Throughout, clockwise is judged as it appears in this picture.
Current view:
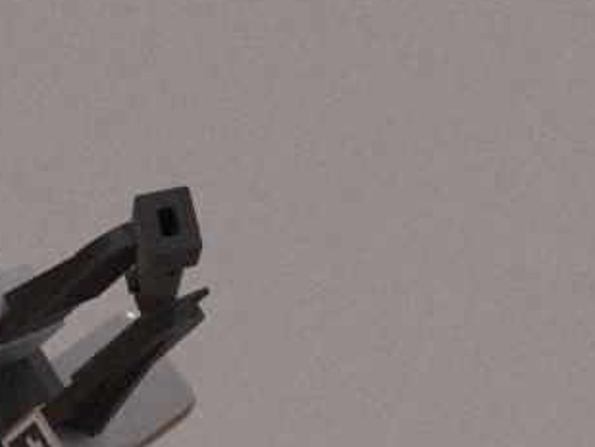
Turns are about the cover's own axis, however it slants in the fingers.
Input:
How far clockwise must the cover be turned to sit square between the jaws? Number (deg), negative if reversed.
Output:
-18
